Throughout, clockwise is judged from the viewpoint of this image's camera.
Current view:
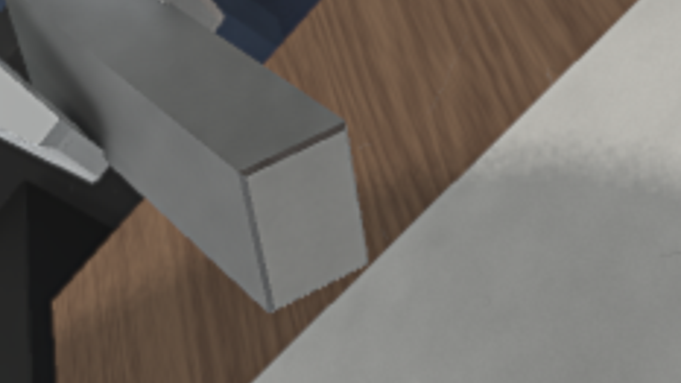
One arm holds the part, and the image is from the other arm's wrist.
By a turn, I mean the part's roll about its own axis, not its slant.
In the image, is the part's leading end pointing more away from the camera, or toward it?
toward

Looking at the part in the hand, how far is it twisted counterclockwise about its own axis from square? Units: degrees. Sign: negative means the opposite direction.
-32

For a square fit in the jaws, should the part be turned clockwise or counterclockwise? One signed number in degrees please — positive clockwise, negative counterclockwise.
-32
